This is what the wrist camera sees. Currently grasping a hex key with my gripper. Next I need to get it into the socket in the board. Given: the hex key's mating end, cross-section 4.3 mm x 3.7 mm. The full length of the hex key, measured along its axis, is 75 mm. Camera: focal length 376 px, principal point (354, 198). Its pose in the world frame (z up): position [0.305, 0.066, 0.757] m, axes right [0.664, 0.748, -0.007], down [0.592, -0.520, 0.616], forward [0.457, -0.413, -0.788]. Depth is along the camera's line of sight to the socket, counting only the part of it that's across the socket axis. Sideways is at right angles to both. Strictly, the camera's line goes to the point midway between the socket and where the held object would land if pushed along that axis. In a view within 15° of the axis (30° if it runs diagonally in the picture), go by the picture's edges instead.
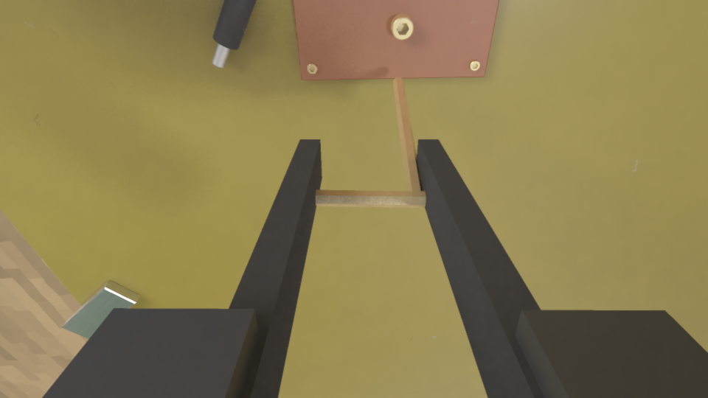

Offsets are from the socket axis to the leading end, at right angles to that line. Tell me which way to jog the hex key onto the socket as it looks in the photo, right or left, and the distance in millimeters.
Right, 7.3 millimeters
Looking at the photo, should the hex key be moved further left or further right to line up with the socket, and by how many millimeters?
Further right, 7.3 mm
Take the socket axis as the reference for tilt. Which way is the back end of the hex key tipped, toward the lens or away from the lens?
Away from the lens
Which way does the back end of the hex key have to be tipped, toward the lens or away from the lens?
Toward the lens
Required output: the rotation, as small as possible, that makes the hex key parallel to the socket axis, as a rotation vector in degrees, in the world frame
[-3, -1, 0]
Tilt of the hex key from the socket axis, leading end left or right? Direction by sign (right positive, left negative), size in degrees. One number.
2
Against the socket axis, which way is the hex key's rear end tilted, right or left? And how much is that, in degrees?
left, 2°
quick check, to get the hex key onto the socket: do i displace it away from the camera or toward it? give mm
toward the camera, 16.1 mm
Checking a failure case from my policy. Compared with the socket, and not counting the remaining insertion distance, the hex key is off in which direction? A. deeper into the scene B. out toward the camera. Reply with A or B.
A
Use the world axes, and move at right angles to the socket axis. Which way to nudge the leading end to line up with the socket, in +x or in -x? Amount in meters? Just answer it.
-x, 0.0124 m
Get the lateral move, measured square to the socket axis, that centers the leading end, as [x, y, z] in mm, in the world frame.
[-12.4, 12.6, 0.0]
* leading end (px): (398, 81)
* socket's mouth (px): (402, 29)
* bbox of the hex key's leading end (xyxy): [393, 76, 403, 85]
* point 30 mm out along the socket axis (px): (411, 52)
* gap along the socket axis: 0.0080 m
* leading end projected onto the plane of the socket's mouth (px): (396, 74)
